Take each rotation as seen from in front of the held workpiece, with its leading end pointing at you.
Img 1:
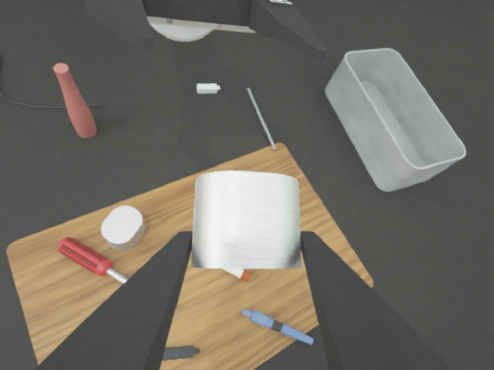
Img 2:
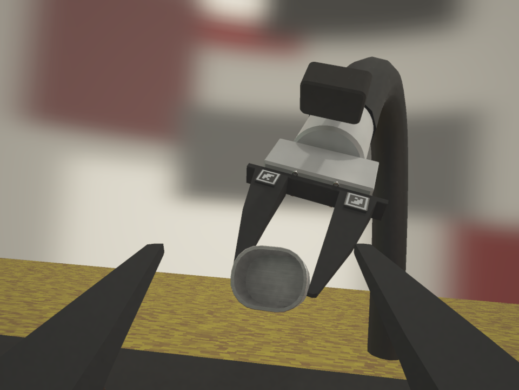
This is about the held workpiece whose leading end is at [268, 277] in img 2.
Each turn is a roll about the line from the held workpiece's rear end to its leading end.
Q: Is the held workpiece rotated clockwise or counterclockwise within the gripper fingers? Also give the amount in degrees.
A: Counterclockwise, 12.6 degrees
